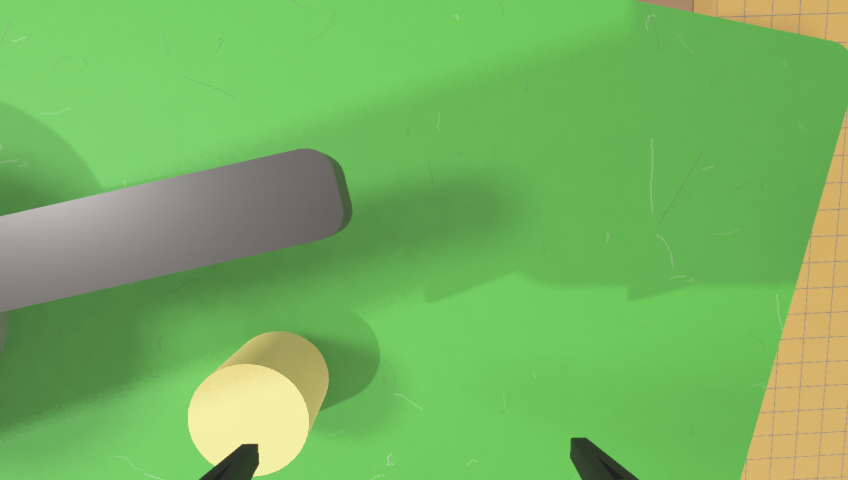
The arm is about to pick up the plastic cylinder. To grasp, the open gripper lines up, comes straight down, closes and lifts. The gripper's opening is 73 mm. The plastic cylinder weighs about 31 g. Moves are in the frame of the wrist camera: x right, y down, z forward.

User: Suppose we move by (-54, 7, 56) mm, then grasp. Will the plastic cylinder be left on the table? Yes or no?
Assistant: No

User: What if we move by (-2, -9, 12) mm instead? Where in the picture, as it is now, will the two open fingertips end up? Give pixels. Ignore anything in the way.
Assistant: (269, 392) and (544, 388)

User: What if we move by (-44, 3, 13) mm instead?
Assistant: (111, 438) and (387, 433)
